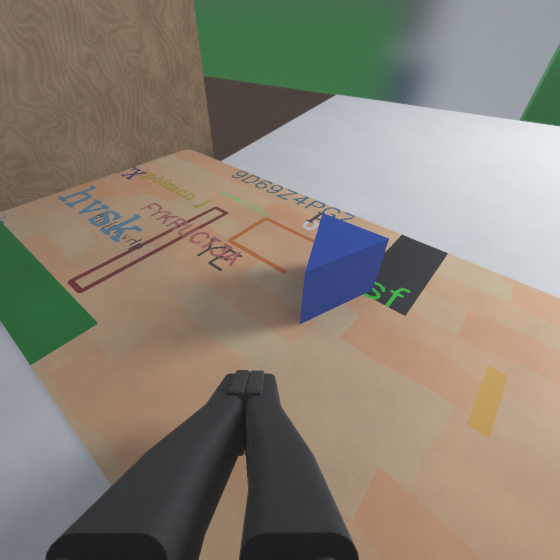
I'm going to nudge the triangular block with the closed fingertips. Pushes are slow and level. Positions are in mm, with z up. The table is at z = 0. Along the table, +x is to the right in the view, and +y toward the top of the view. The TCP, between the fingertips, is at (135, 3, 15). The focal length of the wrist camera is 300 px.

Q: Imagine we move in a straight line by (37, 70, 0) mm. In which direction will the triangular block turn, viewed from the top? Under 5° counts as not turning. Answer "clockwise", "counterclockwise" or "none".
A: clockwise

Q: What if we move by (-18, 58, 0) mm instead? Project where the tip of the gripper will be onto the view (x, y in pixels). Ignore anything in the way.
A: (225, 294)
